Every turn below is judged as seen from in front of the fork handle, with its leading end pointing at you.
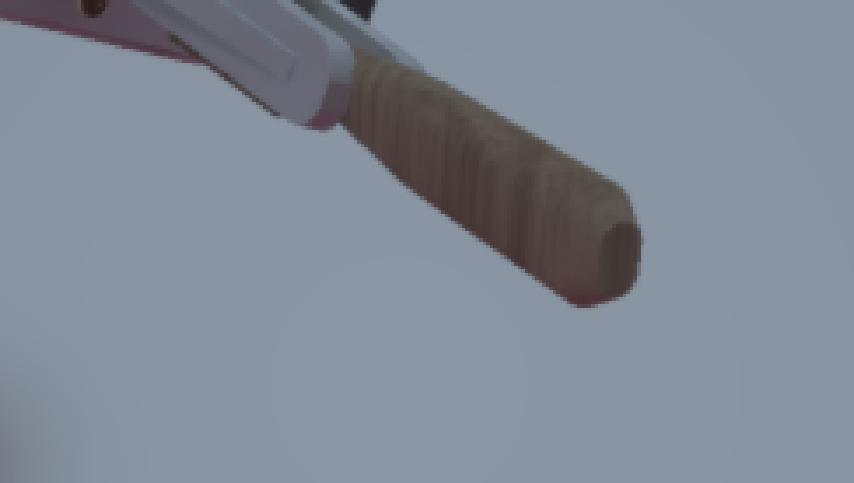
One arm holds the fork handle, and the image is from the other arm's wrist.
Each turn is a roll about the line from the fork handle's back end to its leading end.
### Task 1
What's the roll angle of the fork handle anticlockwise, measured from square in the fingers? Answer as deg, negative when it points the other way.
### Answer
+19
